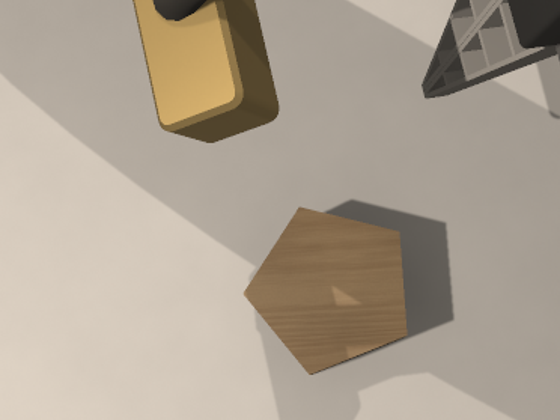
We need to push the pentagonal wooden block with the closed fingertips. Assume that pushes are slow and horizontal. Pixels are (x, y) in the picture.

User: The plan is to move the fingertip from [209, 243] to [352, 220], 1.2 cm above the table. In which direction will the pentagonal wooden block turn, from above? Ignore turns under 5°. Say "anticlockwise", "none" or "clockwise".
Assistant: clockwise

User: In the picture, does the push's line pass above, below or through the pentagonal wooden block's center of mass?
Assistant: Above it

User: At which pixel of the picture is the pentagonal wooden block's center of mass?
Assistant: [332, 291]

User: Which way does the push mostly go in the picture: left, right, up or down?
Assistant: right
